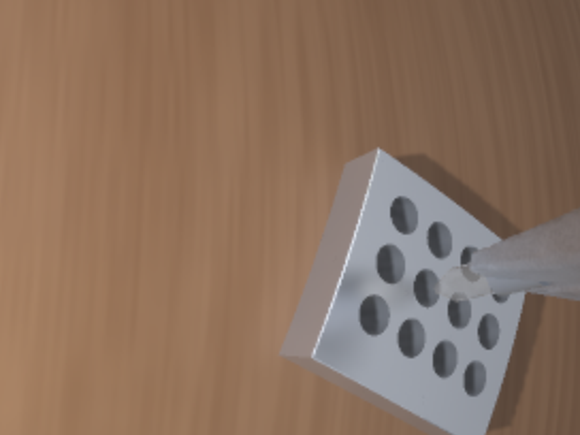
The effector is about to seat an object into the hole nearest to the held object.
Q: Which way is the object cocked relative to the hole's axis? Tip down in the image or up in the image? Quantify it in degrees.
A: 5° down
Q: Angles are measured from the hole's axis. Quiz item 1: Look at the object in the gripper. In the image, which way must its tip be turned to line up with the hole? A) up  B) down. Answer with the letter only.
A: A
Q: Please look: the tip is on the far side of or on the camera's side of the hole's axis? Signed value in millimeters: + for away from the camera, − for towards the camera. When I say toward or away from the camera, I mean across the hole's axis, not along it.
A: -1
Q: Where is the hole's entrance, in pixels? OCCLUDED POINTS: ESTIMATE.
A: (427, 288)
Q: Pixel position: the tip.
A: (436, 289)
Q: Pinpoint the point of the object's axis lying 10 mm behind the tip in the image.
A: (461, 283)
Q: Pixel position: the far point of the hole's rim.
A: (440, 286)
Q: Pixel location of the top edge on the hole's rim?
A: (425, 268)
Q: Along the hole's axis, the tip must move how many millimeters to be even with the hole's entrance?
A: 5 mm
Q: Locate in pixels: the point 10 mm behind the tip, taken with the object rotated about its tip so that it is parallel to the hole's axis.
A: (461, 286)
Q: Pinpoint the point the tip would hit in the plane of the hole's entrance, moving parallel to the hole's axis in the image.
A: (424, 290)
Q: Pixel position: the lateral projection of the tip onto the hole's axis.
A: (439, 286)
